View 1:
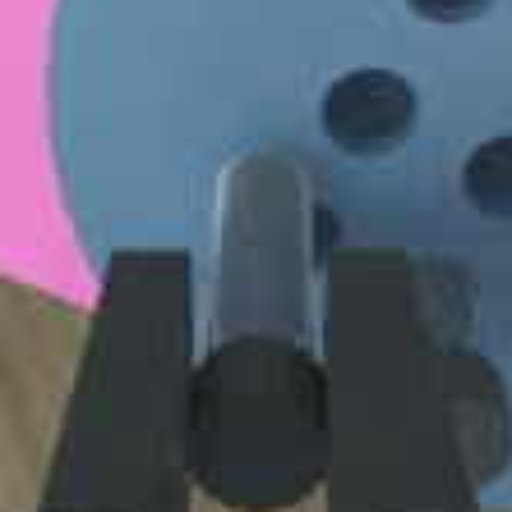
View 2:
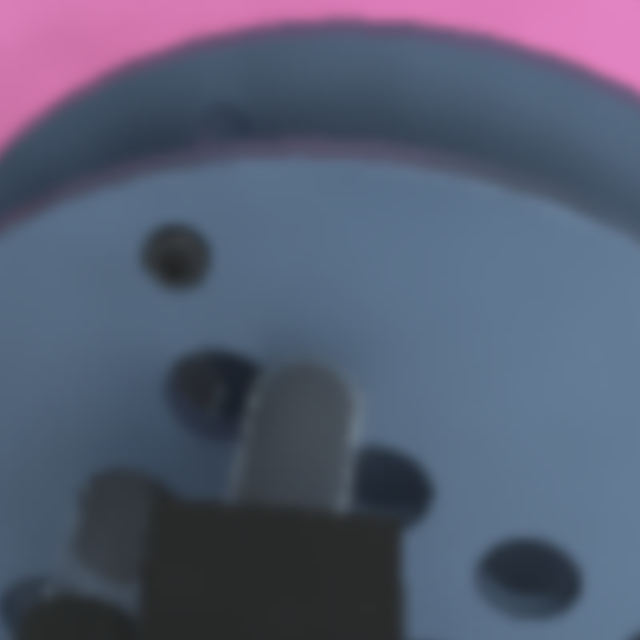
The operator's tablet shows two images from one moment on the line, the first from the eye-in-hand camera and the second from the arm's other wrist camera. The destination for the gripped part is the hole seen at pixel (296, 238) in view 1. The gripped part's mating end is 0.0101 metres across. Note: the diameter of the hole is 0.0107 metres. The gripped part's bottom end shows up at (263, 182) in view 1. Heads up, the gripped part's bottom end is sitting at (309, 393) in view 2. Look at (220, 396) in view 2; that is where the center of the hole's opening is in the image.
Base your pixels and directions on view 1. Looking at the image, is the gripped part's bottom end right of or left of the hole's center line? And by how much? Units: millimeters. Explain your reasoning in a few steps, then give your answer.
Tip at (263, 182), hole at (296, 238)
Gap along the axis ≈ 2.0 mm
Pushed straight in, it lands at (263, 173)
Its miss has a component of 30.9 px left
Scale that way ≈ 9.04 px/mm
Offset = 30.9 / 9.04 = 3.4 mm
So: left, 3.4 mm
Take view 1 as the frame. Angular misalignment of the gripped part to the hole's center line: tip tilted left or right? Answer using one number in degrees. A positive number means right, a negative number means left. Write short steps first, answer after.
Tip at (263, 182)
50 mm back along its center line: (258, 445)
If it were straight, that would be at (265, 462)
The difference has a component of 6.7 px left
At about 11.63 px/mm, that's 6.7 / 11.63 = 0.6 mm
Its rear end leans asin(0.6 / 50) = 1° that way, so its tip points right
So: 1
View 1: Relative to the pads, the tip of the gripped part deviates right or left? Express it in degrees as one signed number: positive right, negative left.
1
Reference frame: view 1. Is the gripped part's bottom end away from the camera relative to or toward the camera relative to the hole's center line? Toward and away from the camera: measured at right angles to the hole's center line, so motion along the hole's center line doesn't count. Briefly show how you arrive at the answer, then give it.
View 1: tip at (263, 182), hole at (296, 238)
View 2: tip at (309, 393), hole at (220, 396)
Let g be the gap along the axis, d the offset away from view 1's camera, and s the offset to the right in view 1
s ≈ -3.4 mm
In view 1 it looks -6.2 mm out along the axis: 0.51 g + 0.86 d + 0.01 s = -6.2
In view 2 it looks 7.5 mm across the axis (right is positive): -0.98 d + 0.2 s = 7.5
Solving: g = 2.0 mm, d = -8.3 mm
So: toward
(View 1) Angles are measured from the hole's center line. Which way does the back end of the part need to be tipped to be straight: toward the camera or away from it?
The back end needs to be tipped away from the camera.
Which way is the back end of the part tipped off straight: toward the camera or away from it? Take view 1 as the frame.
The back end is tipped toward the camera.
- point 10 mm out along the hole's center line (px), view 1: (297, 285)
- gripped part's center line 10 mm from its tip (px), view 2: (295, 459)
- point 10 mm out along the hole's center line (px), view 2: (200, 462)
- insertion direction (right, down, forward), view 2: [0.12, -0.66, 0.74]
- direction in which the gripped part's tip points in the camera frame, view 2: [0.09, -0.66, 0.75]
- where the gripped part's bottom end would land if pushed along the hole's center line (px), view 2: (312, 380)
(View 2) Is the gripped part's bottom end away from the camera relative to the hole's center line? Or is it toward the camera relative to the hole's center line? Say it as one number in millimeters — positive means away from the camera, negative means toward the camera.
-4.8
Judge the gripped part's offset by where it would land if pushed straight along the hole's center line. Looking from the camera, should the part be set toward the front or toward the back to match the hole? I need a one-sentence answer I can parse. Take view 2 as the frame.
It should be set toward the back.
